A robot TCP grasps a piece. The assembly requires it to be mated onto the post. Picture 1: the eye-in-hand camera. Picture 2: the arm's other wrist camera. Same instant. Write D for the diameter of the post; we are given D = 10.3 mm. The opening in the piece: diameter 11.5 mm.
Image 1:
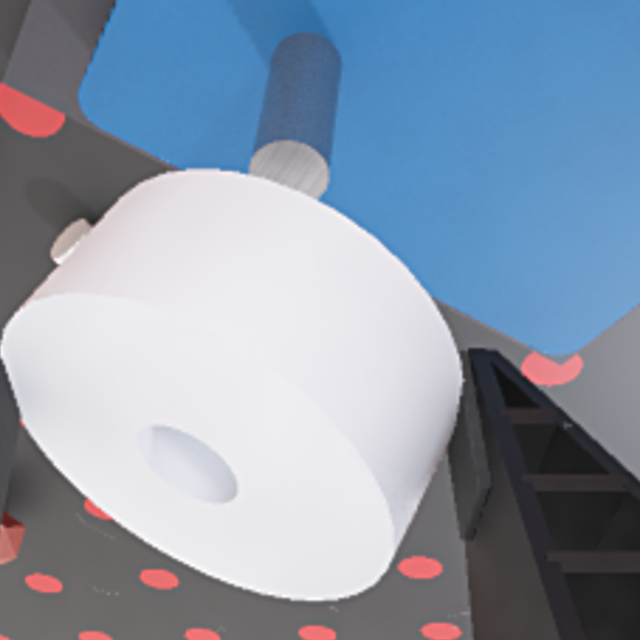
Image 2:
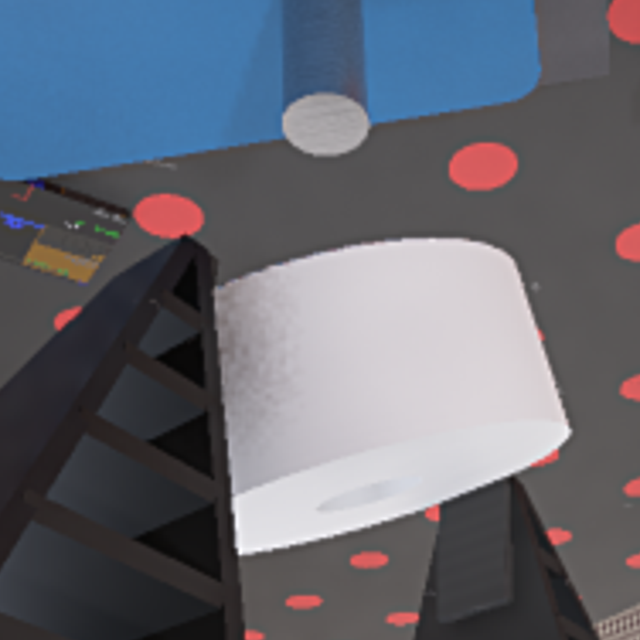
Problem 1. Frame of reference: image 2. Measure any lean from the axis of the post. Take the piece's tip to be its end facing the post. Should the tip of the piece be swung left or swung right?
It should be swung right.
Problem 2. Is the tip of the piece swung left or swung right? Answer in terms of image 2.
It's swung left.
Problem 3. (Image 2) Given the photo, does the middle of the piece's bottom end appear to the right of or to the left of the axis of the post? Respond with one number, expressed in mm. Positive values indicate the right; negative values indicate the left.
-1.1
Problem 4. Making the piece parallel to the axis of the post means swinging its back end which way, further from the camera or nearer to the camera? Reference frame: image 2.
Nearer
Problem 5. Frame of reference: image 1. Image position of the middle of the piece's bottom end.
(271, 340)
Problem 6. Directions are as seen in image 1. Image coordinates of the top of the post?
(288, 174)
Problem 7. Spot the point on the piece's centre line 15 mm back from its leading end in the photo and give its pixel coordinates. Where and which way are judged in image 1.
(204, 440)
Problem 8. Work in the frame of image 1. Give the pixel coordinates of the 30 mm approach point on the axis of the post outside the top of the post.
(261, 347)
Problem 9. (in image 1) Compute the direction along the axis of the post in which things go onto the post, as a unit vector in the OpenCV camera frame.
[0.12, -0.79, 0.60]
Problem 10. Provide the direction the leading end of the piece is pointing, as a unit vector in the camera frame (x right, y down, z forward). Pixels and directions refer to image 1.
[0.46, -0.72, 0.52]
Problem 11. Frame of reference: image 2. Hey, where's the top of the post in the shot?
(325, 125)
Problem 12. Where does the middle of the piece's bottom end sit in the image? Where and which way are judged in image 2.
(321, 330)
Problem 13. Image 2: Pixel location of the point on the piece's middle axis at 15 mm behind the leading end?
(359, 463)
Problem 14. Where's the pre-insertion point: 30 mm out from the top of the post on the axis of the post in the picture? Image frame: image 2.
(332, 337)
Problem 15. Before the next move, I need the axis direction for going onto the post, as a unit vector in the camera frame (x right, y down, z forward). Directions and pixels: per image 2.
[-0.07, -0.89, 0.46]
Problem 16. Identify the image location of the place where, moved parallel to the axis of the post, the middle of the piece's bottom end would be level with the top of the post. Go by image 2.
(316, 122)
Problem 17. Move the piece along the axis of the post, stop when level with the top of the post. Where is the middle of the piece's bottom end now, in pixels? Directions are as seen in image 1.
(297, 172)
